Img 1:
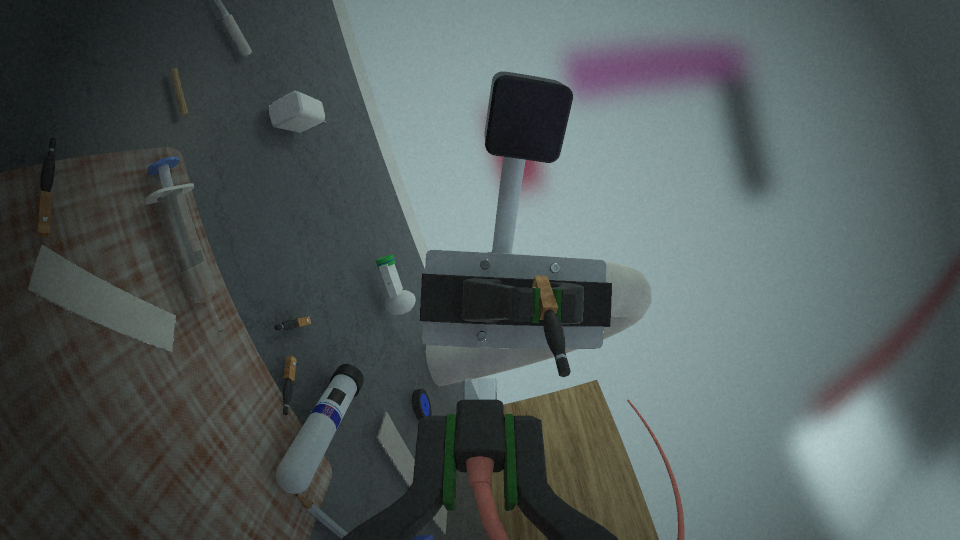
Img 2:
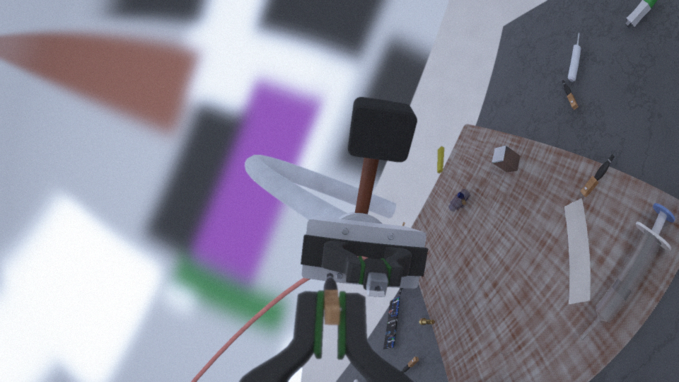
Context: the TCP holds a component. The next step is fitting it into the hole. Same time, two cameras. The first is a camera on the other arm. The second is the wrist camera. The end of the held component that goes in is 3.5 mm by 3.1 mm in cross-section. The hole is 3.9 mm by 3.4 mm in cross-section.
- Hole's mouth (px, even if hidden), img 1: [479, 388]
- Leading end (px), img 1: [565, 374]
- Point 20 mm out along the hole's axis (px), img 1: [479, 340]
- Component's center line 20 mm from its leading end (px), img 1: [551, 322]
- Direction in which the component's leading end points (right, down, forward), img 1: [0.06, 0.63, -0.78]
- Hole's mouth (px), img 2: [378, 289]
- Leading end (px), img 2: [329, 276]
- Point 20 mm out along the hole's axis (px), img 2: [383, 312]
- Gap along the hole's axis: 0 mm
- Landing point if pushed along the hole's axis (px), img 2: [329, 275]
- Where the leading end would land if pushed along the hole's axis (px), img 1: [565, 375]

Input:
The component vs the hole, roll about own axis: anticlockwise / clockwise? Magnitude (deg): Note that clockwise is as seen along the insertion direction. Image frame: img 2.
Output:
Unclear from this view: somewhere between 6 degrees clockwise and 24 degrees anticlockwise. I'd look again from closer, or from another side.

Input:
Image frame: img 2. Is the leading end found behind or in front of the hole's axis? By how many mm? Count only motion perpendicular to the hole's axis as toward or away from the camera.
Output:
10 mm in front

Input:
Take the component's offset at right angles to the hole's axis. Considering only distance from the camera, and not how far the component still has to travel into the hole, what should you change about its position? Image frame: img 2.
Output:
Move it farther from the camera

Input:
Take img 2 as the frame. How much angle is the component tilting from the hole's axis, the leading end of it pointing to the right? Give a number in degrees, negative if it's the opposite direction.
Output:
-5

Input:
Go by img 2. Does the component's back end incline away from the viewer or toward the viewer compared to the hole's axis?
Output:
Toward

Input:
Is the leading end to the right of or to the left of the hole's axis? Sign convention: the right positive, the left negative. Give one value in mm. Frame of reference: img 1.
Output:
24

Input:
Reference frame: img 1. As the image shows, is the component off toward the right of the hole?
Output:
Yes

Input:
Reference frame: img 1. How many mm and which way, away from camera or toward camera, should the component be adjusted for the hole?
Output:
1 mm away from the camera.

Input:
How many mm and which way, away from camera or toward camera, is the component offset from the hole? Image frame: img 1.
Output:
1 mm toward the camera.

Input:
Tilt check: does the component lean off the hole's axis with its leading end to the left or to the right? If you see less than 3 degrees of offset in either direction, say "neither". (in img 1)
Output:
neither
